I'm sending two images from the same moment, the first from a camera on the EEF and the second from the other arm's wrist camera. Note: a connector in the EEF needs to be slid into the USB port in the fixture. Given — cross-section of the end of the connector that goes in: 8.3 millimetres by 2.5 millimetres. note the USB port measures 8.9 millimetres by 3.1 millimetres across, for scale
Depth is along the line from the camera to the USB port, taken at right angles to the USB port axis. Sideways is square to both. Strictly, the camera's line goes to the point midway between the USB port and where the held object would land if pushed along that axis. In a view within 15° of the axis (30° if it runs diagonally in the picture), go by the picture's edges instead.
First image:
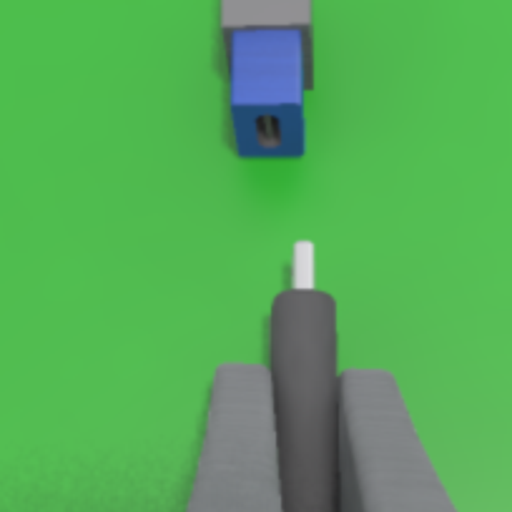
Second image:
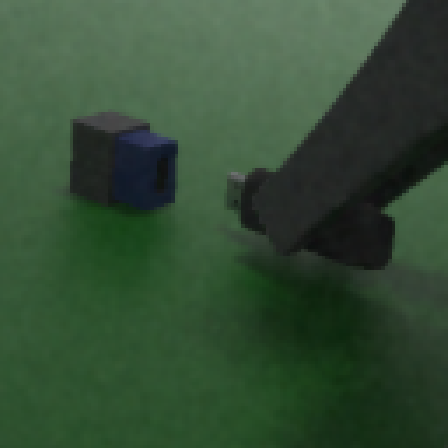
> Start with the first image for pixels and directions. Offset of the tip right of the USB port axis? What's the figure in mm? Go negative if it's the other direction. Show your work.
Tip at [302, 253], USB port at [268, 131]
Gap along the axis ≈ 17.1 mm
Pushed straight in, it lands at [301, 130]
Its miss has a component of 33.0 px right
Scale that way ≈ 7.81 px/mm
Offset = 33.0 / 7.81 = 4.2 mm
Final answer: 4.2
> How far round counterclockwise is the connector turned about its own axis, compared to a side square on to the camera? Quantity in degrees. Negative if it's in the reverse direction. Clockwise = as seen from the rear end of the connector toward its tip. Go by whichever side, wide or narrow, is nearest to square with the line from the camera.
-4
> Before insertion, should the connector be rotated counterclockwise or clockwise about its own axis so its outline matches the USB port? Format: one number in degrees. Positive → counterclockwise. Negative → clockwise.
6
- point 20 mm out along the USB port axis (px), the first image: [267, 275]
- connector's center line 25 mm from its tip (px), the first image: [303, 457]
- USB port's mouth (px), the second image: [162, 175]
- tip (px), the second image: [229, 189]
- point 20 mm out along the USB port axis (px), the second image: [225, 197]
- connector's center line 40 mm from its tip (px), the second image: [368, 237]
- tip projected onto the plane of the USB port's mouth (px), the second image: [176, 171]
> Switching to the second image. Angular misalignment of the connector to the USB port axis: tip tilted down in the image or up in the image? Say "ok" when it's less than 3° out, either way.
ok
